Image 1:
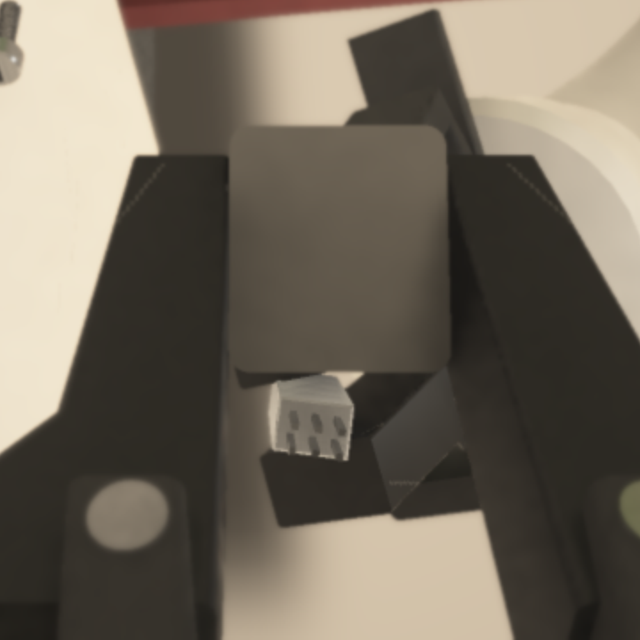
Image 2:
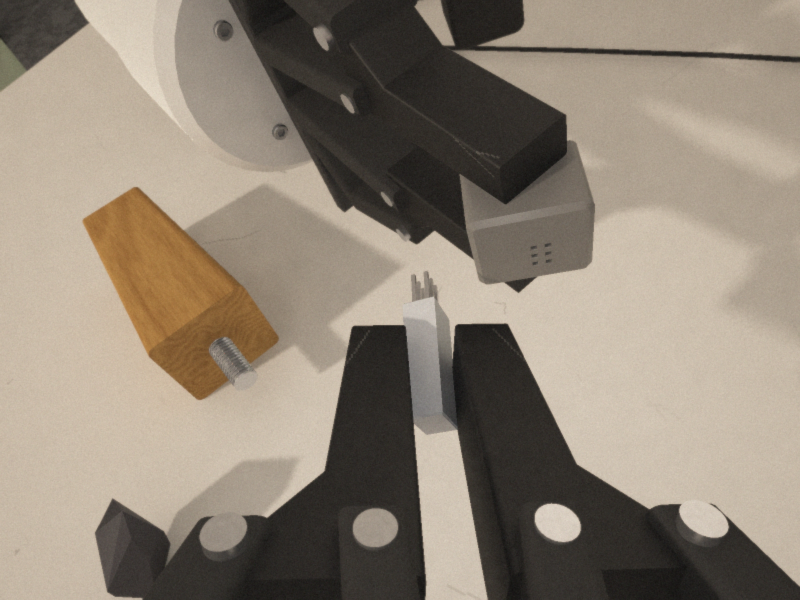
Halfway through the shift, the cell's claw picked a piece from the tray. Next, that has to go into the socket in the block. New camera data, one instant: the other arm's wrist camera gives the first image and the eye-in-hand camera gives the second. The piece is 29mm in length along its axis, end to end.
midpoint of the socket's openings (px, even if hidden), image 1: (306, 228)
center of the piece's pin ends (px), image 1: (317, 441)
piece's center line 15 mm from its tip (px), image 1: (308, 414)
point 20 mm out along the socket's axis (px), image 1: (297, 227)
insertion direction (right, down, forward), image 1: [0.00, -0.12, -0.99]
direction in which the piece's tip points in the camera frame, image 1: [0.00, -0.12, -0.99]
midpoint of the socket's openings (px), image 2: (541, 255)
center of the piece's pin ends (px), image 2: (424, 280)
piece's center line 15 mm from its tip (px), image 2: (428, 349)
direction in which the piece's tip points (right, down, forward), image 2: [-0.03, -0.84, 0.54]
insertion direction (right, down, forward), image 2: [-0.03, -0.84, 0.54]
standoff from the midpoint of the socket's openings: 2.0 mm
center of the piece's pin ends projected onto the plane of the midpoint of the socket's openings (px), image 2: (423, 272)
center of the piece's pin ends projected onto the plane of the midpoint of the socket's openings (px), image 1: (318, 446)

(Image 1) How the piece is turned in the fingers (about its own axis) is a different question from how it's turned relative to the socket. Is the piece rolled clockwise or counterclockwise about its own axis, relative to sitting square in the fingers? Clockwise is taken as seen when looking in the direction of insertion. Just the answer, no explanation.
counterclockwise

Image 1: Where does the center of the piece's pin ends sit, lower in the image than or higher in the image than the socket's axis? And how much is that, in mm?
lower, 22.6 mm

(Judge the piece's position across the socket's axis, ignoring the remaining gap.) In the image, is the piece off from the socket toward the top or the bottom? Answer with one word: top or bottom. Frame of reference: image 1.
bottom

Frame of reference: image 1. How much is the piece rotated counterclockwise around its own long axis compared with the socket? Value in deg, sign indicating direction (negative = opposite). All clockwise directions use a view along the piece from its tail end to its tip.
8

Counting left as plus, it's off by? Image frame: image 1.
-1.1 mm

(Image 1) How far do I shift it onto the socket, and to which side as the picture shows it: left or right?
1.1 mm to the left
